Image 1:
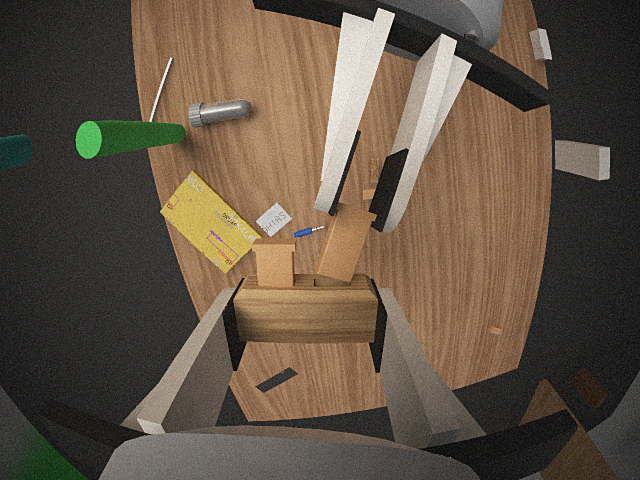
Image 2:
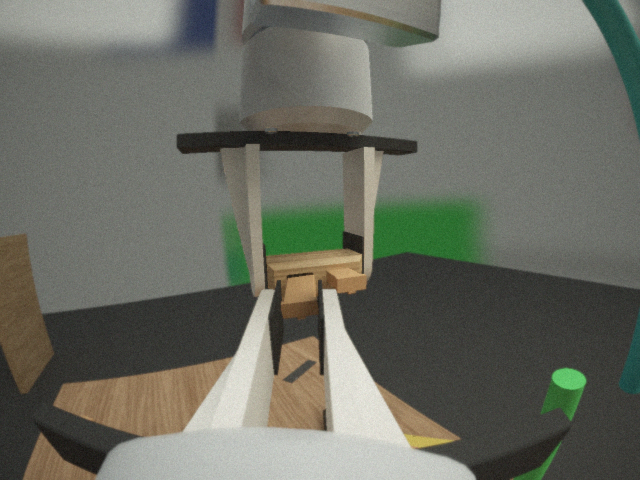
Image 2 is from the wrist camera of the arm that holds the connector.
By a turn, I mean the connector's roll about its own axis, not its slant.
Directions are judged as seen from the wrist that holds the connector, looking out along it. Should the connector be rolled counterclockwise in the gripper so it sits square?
no
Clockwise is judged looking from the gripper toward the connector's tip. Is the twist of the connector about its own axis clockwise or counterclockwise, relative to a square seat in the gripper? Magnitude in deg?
9 degrees counterclockwise
